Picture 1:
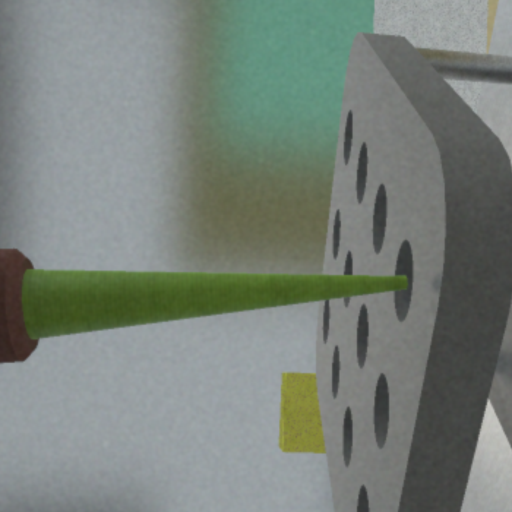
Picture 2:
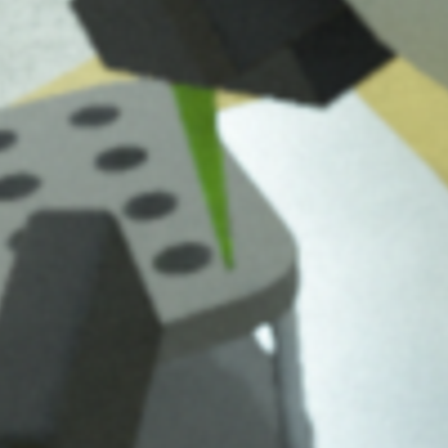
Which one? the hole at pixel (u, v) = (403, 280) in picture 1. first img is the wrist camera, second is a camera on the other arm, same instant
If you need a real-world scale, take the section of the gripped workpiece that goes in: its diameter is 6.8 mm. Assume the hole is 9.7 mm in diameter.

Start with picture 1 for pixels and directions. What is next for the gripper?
Swing the gripped workpiece's tail end 6° up in the image, pivoting on its tip. Shift the gripped workpiece 10.9 mm away from the camera. Then slide it straight in.
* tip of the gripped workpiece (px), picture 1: [406, 282]
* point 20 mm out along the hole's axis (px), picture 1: [230, 271]
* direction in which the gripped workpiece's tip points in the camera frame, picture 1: [0.99, -0.06, 0.14]
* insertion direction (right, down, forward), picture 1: [0.99, 0.05, 0.13]
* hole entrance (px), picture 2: [183, 258]
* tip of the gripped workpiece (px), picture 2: [230, 268]
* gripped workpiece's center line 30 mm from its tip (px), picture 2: [198, 109]
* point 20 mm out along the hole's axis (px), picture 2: [170, 150]
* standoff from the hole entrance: 2.2 mm
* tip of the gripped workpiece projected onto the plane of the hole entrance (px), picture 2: [231, 280]
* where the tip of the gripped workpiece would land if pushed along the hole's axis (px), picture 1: [426, 283]
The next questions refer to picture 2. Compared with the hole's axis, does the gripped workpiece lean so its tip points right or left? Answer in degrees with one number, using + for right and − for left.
4
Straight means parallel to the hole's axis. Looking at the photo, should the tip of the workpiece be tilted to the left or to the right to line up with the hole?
To the left.
